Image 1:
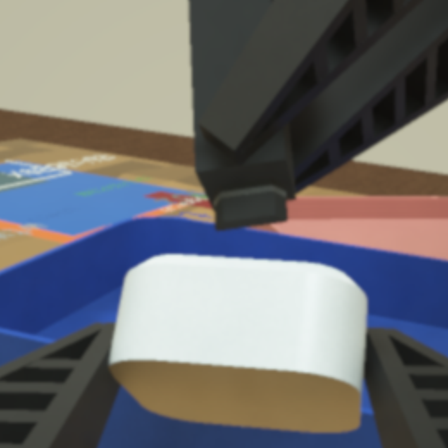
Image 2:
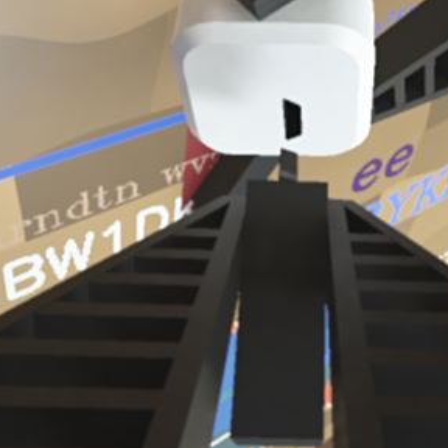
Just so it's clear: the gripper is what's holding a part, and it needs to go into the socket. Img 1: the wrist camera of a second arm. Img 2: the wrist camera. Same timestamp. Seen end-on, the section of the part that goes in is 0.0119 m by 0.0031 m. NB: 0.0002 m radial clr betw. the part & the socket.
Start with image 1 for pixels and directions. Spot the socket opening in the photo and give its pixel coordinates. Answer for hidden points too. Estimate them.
(223,290)
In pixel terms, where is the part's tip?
(250,222)
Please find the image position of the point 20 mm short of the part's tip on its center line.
(242,116)
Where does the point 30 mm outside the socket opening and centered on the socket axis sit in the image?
(247,124)
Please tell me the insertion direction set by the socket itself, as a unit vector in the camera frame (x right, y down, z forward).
[-0.11, 0.92, -0.38]
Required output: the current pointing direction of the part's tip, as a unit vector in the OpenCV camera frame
[0.07, 0.92, -0.39]
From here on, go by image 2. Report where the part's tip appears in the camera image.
(289,162)
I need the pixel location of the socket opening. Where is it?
(292,120)
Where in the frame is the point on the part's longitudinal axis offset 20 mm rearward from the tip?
(284,274)
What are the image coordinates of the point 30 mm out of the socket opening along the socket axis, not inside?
(283,264)
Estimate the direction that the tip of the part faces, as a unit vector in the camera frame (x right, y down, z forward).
[0.02, -0.90, 0.43]
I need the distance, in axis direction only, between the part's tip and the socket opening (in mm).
12
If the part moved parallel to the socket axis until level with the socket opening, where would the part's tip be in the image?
(292,111)
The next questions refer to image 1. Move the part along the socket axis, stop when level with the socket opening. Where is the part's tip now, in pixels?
(240,291)
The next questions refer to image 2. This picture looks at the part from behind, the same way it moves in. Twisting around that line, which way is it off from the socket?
Clockwise.
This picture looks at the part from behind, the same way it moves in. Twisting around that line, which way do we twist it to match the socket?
Counterclockwise.
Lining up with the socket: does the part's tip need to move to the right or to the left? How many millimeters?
0 mm
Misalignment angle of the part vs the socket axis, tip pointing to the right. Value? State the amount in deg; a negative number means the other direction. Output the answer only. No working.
-1
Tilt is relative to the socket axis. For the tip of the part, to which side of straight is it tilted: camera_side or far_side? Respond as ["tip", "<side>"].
["tip", "camera_side"]
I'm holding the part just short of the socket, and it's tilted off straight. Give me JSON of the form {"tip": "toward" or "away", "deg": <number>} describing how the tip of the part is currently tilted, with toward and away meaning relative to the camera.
{"tip": "toward", "deg": 10}
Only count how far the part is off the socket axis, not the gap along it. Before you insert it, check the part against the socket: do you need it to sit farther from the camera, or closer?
Farther
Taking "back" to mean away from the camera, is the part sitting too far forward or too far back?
too far forward
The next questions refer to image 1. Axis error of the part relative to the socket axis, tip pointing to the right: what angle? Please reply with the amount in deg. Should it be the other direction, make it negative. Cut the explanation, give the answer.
10
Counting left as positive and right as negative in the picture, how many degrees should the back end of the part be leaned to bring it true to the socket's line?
-10°
